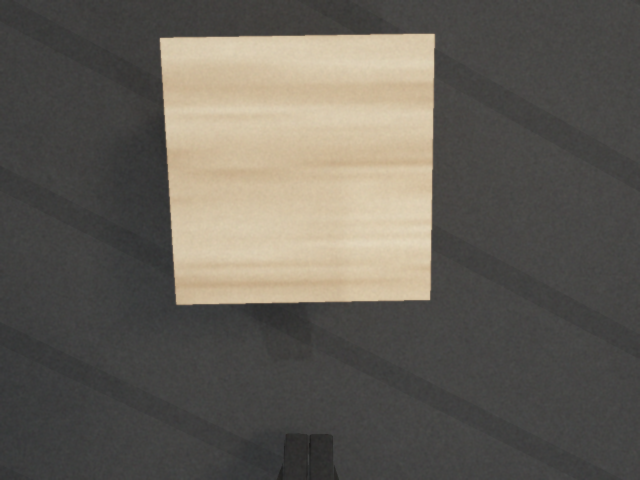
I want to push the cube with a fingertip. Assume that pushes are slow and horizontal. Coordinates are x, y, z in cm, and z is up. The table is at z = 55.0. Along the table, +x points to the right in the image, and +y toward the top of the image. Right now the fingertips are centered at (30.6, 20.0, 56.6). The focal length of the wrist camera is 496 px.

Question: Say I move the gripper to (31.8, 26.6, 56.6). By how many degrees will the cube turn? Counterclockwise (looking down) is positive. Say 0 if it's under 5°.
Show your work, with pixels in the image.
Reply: The push goes from (308, 444) to (354, 200).
In the image, it goes mostly up.
The center of mass is at (303, 172).
The push's line passes right of the center of mass.
Pushing up, right of the center of mass, turns it counterclockwise.
Answer: 16
